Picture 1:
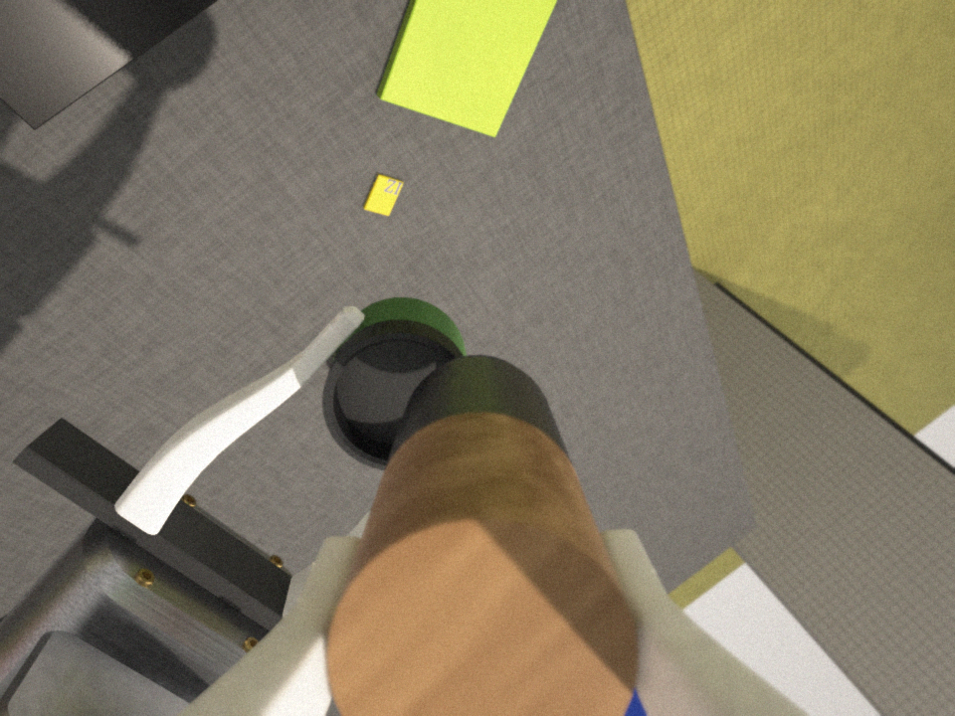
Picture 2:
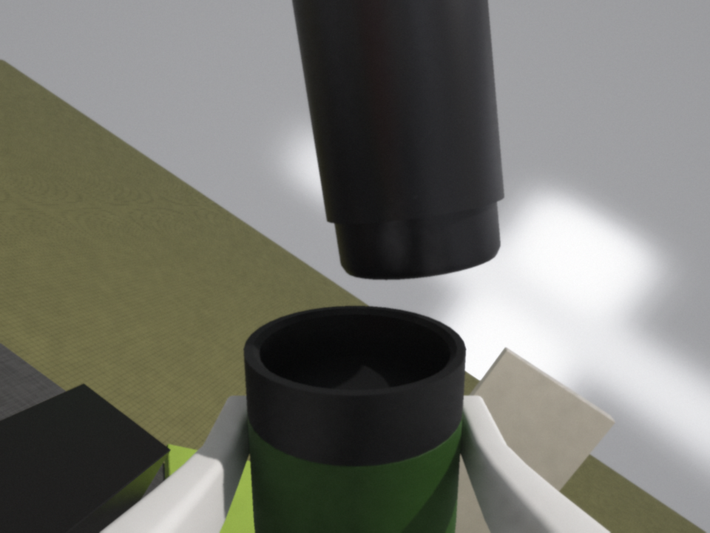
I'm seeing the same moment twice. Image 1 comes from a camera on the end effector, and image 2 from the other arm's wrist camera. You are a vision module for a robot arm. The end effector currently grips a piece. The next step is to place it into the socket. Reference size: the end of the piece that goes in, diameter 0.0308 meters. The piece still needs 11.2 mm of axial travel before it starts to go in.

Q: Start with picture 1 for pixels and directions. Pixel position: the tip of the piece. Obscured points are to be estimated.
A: (477, 417)
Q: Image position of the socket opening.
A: (399, 404)
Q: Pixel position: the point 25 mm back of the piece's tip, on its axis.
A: (478, 453)
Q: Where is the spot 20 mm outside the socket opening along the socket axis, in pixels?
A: (396, 440)
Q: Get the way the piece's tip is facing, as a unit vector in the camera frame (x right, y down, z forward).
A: [-0.01, -0.21, 0.98]
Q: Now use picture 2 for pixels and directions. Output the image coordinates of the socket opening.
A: (354, 341)
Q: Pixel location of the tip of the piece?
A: (419, 259)
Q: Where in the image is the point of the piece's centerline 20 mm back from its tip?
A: (407, 155)
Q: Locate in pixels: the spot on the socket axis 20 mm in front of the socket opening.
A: (354, 227)
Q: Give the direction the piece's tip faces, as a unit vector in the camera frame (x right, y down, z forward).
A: [0.14, 0.97, 0.21]
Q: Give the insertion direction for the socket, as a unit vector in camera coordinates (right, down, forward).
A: [0.00, 0.97, 0.25]
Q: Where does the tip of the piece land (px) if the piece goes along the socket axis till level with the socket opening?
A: (417, 313)
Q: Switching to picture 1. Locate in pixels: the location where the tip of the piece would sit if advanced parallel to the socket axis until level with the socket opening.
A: (473, 398)
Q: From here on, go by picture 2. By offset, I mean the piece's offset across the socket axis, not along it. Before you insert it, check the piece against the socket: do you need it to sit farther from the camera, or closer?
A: Closer
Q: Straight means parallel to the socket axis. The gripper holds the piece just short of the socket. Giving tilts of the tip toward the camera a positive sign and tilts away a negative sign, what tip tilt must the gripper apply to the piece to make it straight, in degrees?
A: -2°
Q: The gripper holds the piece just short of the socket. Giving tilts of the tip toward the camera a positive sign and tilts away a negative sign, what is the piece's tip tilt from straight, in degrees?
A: +2°
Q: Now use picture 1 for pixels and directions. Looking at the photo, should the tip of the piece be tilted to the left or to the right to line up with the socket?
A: To the left.
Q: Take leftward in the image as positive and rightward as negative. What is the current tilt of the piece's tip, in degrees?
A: -4°
